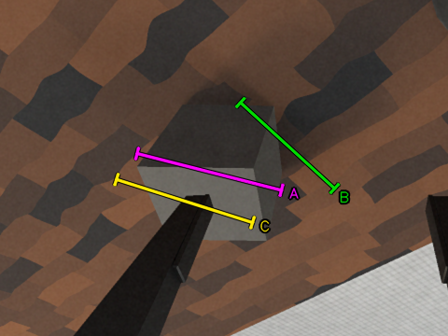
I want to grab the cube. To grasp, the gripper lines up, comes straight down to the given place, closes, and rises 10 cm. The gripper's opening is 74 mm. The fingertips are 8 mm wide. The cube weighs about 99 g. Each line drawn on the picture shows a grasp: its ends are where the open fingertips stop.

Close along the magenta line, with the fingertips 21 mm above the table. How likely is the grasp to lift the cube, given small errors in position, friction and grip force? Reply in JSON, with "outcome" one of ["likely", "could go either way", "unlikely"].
{"outcome": "likely"}
